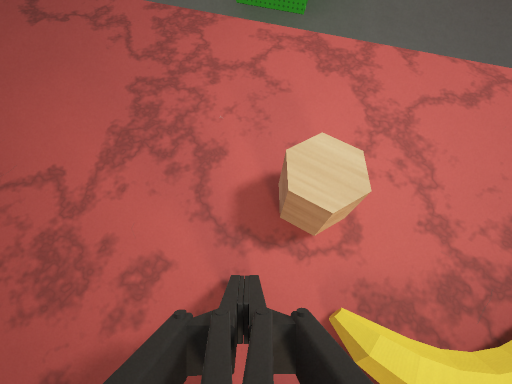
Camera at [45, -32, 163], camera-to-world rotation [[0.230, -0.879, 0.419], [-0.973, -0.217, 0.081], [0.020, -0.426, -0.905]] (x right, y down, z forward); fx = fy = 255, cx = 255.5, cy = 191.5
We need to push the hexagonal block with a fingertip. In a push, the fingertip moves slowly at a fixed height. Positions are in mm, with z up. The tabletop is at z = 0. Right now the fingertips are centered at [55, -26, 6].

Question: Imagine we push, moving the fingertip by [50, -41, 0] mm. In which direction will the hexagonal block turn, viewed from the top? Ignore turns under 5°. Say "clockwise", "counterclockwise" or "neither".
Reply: counterclockwise
